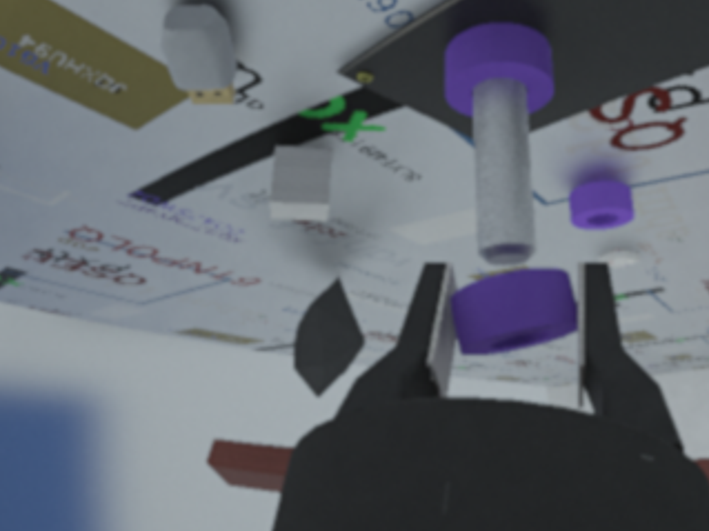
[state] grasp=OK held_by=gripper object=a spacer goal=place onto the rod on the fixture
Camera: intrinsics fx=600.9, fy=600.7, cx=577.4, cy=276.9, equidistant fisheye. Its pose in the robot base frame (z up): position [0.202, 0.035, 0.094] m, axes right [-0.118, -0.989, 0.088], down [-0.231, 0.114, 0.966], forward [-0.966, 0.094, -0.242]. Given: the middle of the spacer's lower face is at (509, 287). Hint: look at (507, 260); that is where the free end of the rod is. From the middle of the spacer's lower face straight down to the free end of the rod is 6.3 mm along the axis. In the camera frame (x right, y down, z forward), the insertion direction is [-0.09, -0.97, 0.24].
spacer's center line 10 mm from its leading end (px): (519, 332)
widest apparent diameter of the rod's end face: 43 px
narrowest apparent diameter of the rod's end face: 12 px
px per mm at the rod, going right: 4.5
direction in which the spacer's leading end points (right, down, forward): [-0.24, -0.94, 0.23]
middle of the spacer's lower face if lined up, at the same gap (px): (509, 287)
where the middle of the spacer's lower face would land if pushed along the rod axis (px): (507, 260)
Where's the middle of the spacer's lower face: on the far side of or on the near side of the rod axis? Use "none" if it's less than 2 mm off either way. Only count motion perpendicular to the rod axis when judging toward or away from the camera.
none
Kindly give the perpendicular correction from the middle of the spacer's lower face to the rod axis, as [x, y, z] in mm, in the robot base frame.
[0.1, 0.0, 0.0]
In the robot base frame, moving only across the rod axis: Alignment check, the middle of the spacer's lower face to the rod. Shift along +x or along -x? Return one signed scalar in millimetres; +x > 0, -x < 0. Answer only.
0
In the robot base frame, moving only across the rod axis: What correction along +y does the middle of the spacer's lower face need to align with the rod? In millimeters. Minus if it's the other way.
0
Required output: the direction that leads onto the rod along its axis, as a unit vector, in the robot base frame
[0.00, 0.00, -1.00]
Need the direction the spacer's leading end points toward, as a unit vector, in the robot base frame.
[0.02, 0.15, -0.99]
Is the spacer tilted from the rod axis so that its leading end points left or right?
left
